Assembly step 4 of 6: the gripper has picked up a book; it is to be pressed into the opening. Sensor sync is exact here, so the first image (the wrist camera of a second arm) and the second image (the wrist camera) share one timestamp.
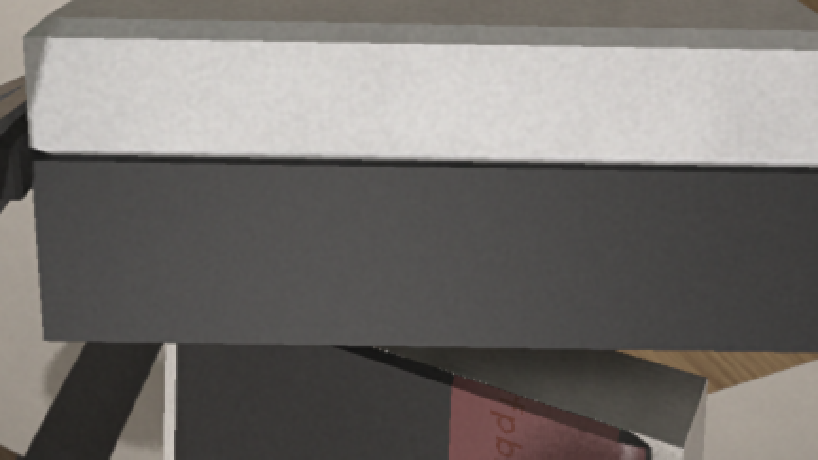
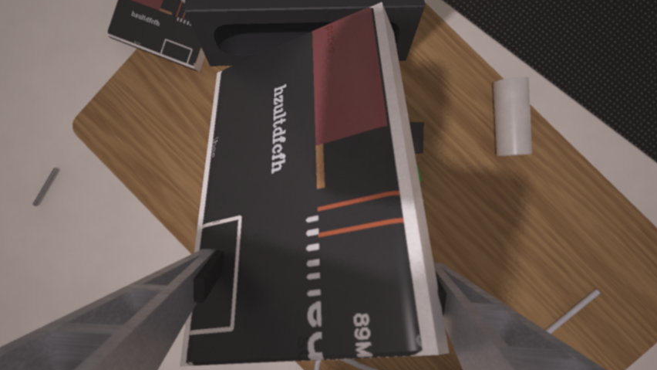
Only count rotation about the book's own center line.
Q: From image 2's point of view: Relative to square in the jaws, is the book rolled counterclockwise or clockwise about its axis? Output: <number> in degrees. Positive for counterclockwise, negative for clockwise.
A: +28
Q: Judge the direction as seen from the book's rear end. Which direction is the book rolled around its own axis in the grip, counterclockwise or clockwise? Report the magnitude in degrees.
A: counterclockwise, 28°
